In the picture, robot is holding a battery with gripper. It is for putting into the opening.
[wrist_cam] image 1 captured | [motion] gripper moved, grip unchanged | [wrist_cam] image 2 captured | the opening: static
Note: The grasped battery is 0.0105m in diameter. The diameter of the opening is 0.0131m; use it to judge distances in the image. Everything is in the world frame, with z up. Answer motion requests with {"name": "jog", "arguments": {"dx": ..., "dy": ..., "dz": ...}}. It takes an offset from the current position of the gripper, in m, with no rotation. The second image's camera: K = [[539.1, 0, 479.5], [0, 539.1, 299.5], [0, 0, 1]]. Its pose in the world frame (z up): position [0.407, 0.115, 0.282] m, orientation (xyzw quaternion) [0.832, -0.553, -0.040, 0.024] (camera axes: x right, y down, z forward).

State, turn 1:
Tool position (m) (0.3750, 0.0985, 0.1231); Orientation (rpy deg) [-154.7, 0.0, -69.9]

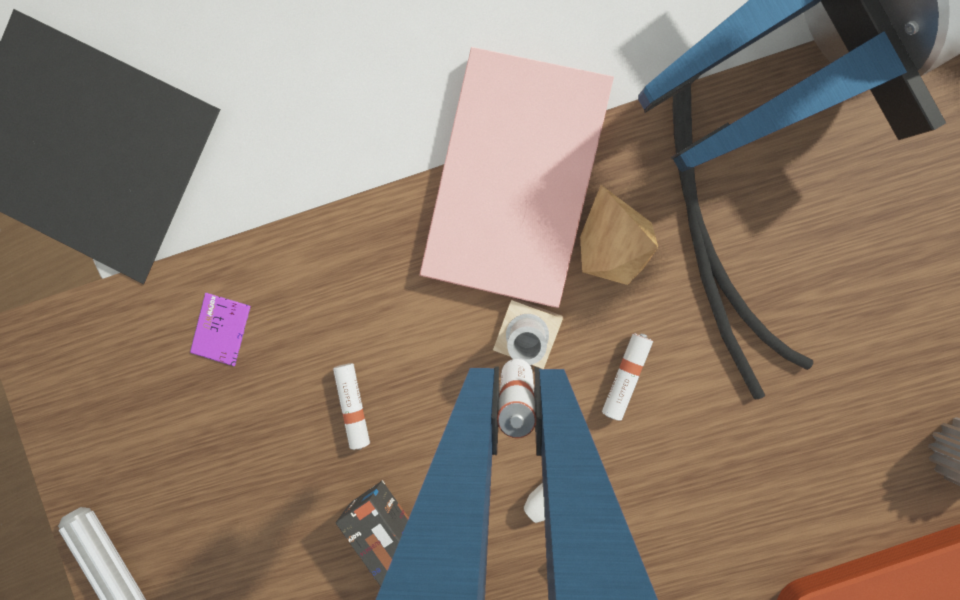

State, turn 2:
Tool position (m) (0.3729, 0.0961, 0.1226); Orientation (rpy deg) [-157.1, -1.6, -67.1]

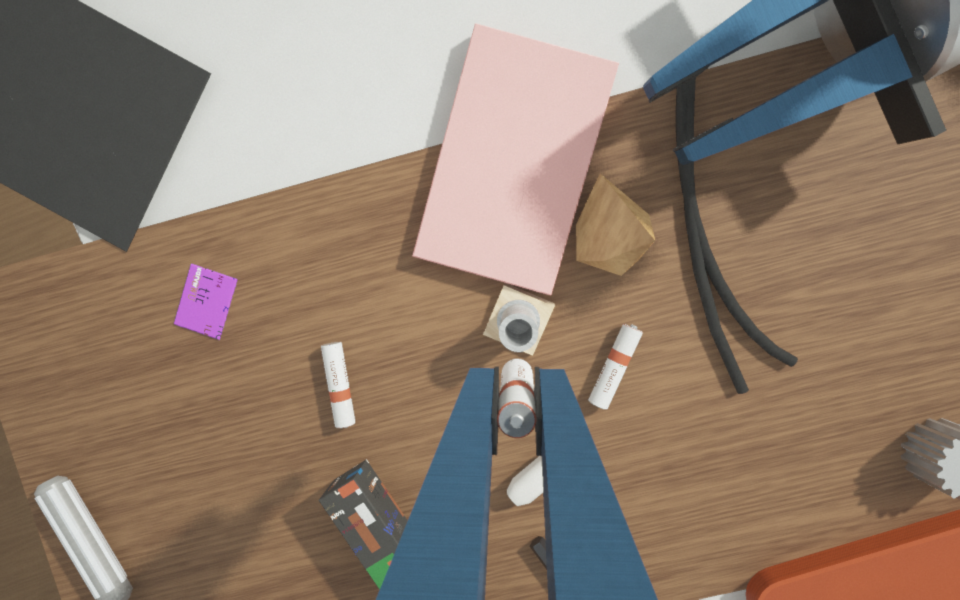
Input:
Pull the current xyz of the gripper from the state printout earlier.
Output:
(0.3729, 0.0961, 0.1226)

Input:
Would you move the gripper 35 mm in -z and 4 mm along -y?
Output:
{"name": "jog", "arguments": {"dx": 0.0000, "dy": -0.0040, "dz": -0.0350}}

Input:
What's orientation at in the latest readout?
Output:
[-157.1, -1.6, -67.1]
